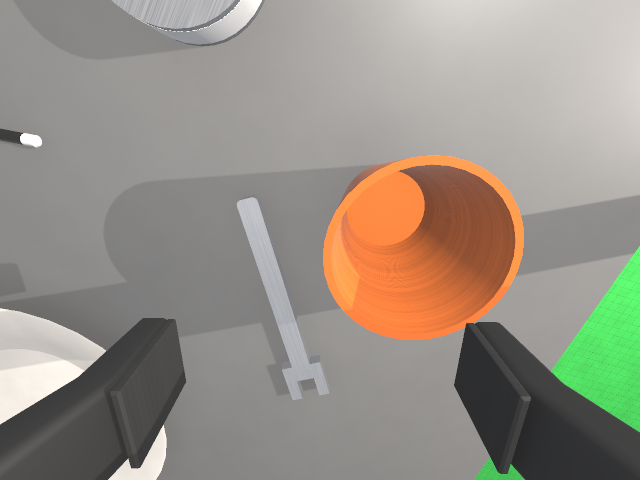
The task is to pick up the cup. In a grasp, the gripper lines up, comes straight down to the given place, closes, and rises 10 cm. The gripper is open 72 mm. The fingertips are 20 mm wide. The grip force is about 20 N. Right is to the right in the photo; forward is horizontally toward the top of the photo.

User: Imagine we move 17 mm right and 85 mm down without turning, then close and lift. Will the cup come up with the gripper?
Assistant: Yes.
